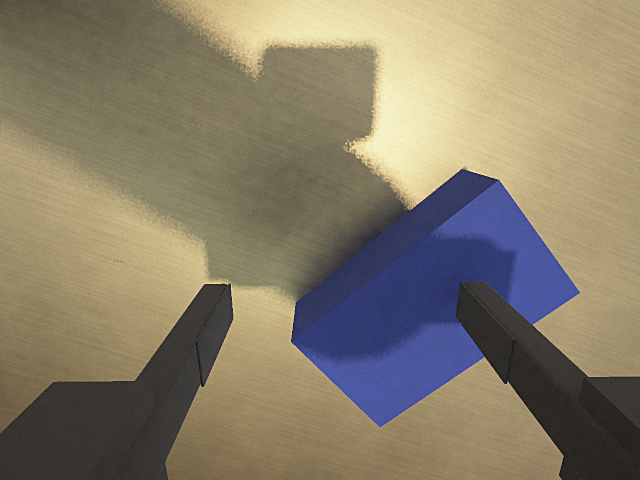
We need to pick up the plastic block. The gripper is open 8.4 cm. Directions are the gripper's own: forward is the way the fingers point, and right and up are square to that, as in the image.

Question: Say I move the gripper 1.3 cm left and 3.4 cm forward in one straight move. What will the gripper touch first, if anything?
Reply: The plastic block

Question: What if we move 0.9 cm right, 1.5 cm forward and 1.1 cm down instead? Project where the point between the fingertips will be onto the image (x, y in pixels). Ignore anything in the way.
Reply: (363, 307)

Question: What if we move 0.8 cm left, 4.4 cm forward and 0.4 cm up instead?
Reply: (322, 251)
